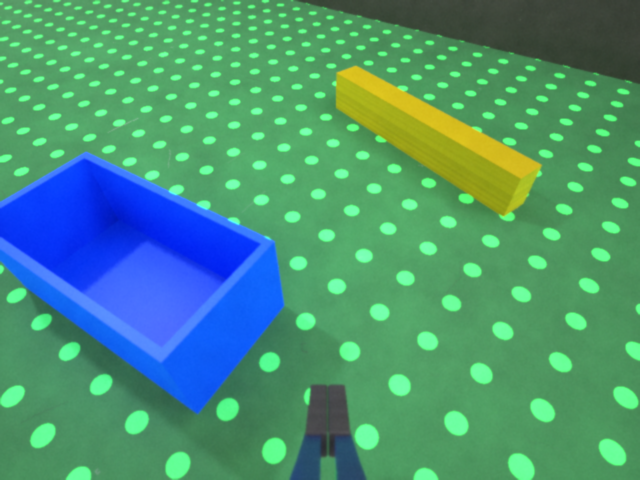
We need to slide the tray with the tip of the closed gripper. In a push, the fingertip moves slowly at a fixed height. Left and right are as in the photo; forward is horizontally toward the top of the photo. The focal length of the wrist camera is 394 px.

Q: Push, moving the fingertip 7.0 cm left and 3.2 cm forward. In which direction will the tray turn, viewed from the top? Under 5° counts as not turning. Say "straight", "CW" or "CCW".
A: CW

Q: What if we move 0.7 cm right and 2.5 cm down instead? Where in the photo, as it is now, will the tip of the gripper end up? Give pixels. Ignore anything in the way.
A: (345, 418)

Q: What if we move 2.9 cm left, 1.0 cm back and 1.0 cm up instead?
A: (237, 415)
